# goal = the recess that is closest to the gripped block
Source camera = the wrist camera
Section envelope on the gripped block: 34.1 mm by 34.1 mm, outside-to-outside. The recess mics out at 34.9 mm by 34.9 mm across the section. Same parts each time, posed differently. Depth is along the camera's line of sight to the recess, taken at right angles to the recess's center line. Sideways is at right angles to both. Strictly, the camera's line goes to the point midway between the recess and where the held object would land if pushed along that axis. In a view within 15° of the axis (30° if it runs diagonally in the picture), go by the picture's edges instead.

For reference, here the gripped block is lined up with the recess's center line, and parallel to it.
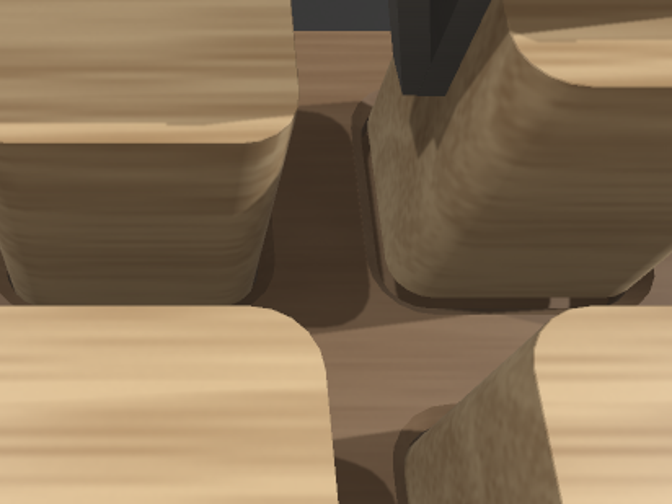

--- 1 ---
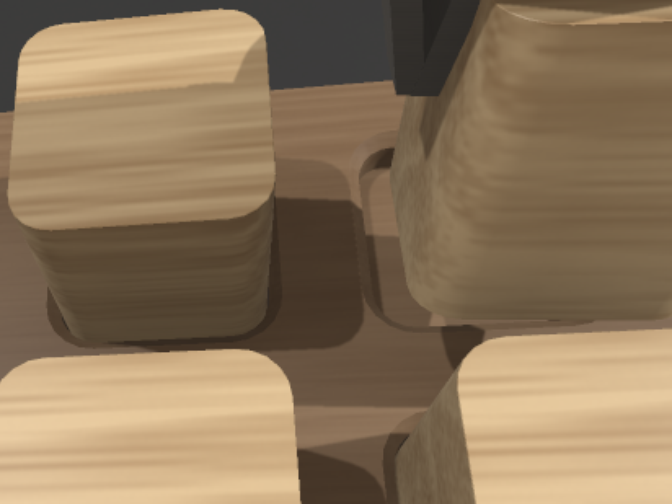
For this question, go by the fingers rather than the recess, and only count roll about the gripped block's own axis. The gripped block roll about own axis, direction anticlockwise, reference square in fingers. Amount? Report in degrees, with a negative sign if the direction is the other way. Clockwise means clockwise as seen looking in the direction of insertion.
-4.9
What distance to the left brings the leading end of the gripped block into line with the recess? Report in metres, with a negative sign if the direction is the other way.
0.0064
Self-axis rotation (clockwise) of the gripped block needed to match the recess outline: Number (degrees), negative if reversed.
-3.4
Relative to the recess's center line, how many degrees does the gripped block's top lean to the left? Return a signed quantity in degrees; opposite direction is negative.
7.2
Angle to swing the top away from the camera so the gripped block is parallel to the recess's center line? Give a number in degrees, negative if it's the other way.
-13.8
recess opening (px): (477, 221)
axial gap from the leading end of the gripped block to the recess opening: 0.0151 m

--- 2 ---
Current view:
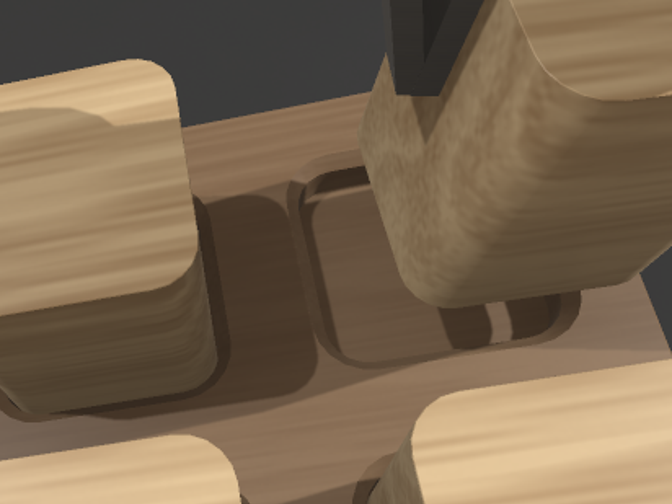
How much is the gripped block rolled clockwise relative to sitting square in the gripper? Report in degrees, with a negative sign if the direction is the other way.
-8.8
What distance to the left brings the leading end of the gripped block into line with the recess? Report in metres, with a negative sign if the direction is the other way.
0.0062
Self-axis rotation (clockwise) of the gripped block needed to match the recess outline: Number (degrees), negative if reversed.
2.5
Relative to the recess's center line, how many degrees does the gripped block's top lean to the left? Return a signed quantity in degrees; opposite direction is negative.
-7.0
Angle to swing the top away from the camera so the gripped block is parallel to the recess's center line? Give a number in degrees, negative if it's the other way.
-4.7
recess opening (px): (425, 242)
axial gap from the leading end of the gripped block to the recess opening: 0.0100 m

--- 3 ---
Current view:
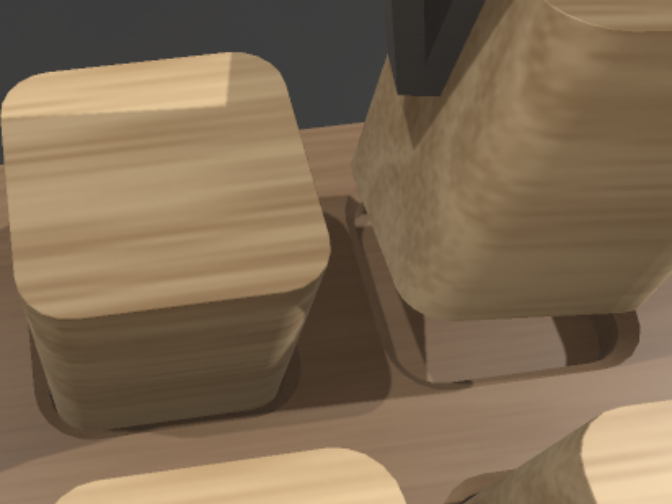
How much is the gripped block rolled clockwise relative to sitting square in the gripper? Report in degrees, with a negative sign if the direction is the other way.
-5.9
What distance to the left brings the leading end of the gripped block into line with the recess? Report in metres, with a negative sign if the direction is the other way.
-0.0032
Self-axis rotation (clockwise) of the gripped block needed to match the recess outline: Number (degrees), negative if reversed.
-2.6
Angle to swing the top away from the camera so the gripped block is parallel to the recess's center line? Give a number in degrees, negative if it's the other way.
-10.6
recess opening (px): (487, 265)
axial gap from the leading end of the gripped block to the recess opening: 0.0121 m

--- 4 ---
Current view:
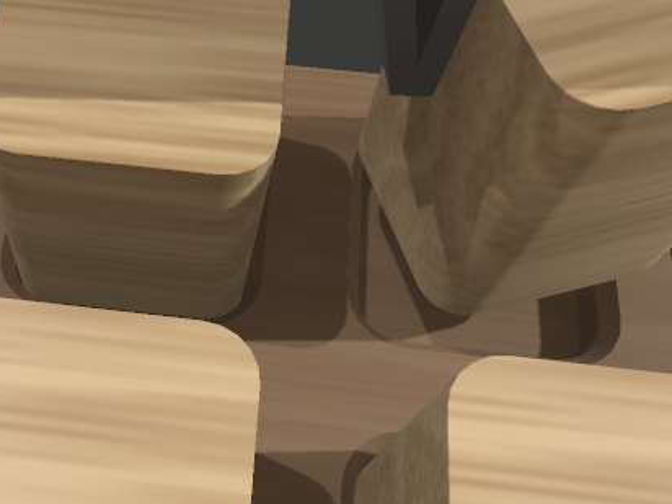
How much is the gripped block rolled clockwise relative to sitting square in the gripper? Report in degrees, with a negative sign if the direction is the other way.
-14.2
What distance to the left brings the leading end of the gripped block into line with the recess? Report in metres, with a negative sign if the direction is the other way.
-0.0015
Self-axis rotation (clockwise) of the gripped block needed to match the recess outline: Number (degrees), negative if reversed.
21.5
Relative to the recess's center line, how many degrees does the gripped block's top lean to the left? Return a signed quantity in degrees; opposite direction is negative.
2.1
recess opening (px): (480, 239)
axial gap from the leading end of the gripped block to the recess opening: 0.0078 m

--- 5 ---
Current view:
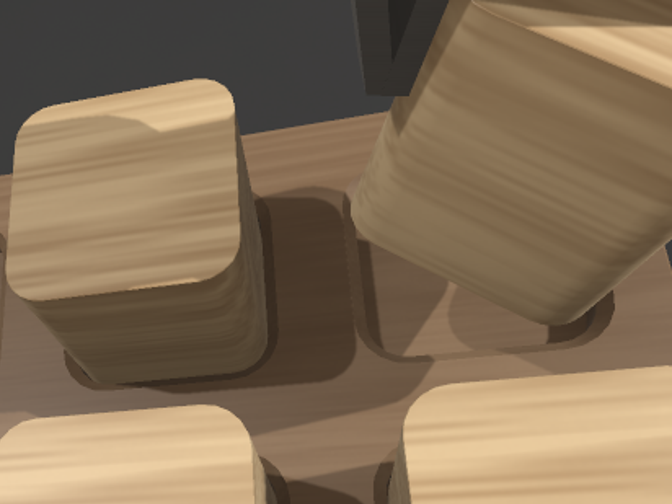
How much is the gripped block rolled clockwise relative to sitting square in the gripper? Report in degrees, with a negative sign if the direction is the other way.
31.7
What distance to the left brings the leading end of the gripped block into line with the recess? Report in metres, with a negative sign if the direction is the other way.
0.0016
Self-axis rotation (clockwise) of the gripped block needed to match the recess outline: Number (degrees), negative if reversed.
-31.6
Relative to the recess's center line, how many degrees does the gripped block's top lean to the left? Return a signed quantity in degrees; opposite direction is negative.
-12.8
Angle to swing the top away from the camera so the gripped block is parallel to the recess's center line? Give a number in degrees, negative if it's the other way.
-6.2
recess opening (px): (468, 248)
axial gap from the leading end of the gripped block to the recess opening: 0.0191 m
